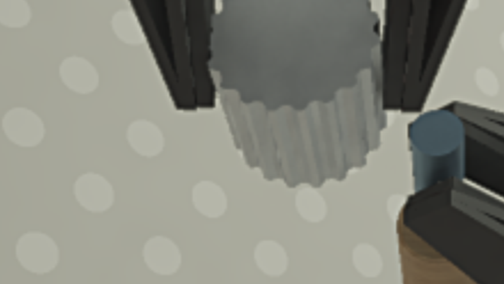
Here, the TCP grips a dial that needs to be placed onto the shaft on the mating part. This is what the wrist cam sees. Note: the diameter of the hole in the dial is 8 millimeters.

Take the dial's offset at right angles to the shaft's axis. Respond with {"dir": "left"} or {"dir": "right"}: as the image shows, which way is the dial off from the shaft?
{"dir": "left"}
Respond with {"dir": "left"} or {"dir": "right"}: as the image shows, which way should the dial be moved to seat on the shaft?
{"dir": "right"}
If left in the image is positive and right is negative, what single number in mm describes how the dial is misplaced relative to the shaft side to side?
+17 mm
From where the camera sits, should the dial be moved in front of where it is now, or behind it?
behind
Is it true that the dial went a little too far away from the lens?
No
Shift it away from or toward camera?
Away
